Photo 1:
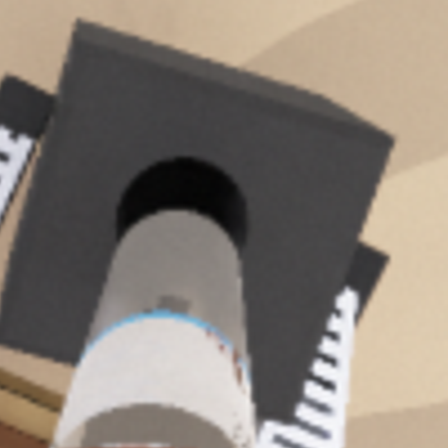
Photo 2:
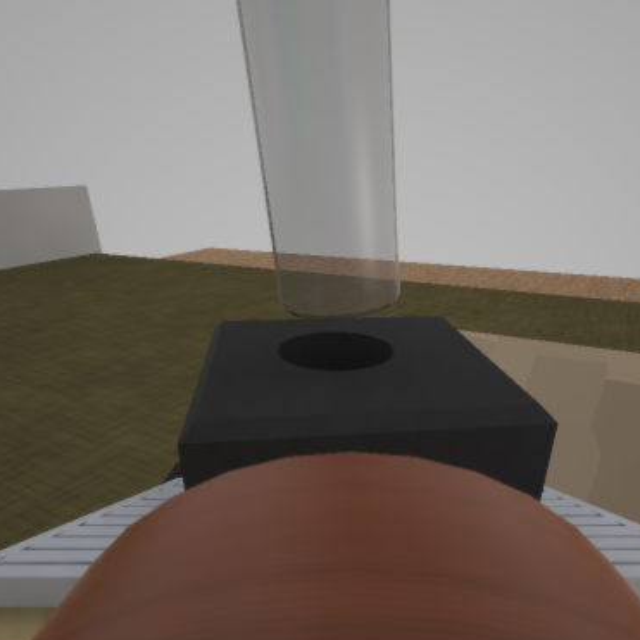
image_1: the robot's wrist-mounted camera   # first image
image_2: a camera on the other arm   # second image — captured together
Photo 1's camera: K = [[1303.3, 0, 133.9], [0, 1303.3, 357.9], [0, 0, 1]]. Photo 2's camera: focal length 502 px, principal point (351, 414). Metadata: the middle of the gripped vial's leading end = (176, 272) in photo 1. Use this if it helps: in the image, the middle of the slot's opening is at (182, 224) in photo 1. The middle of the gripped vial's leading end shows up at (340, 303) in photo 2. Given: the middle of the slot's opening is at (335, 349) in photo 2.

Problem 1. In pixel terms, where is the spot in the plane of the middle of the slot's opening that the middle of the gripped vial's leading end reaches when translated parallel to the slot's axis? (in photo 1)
(171, 257)
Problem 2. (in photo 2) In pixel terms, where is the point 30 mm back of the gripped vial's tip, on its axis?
(318, 58)
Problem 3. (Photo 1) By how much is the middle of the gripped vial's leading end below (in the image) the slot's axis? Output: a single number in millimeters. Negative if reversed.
4.9
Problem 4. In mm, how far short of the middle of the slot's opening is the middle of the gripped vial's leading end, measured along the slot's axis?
9.0 mm
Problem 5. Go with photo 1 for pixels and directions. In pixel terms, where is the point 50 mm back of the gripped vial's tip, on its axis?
(163, 385)
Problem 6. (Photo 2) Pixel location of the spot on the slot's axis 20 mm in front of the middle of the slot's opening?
(336, 220)
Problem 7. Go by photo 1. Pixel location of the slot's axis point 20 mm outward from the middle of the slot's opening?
(194, 255)
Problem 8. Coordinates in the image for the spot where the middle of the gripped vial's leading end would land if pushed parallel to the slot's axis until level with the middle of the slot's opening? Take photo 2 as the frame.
(339, 360)
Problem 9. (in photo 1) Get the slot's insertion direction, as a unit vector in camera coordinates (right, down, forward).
[-0.04, -0.30, 0.95]
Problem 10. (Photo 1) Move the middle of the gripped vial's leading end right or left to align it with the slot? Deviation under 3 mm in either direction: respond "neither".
neither
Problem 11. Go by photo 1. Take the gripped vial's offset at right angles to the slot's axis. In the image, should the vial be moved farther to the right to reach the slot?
Yes
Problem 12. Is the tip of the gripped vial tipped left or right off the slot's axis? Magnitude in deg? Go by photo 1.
Right, 6 degrees
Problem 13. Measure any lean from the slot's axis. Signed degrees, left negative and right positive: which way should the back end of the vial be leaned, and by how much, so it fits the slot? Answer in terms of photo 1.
+6°
